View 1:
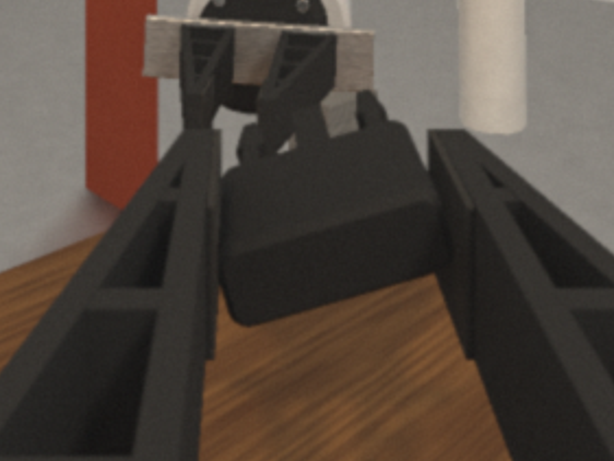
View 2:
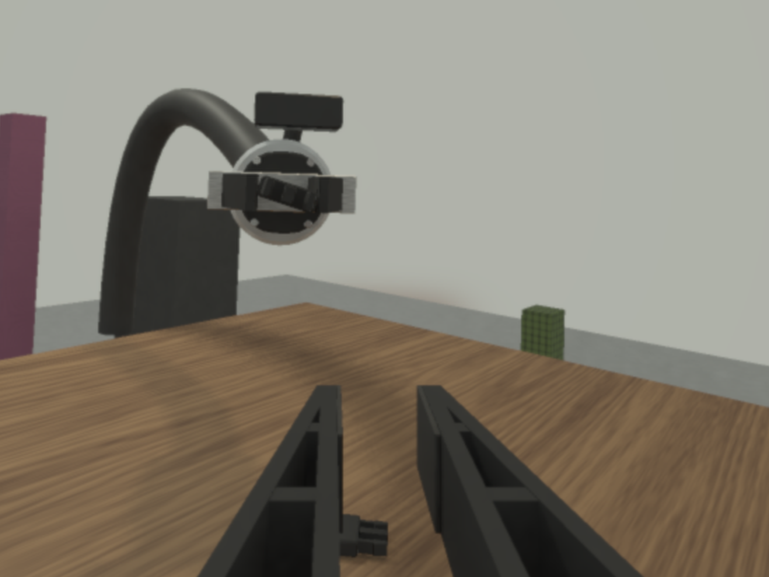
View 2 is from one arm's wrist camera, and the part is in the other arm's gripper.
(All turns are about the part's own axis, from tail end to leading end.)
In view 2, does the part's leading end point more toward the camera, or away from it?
toward
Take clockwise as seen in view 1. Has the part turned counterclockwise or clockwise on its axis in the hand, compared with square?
counterclockwise
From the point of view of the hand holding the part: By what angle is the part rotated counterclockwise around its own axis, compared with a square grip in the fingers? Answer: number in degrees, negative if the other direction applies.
+16
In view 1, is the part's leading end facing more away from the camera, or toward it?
away
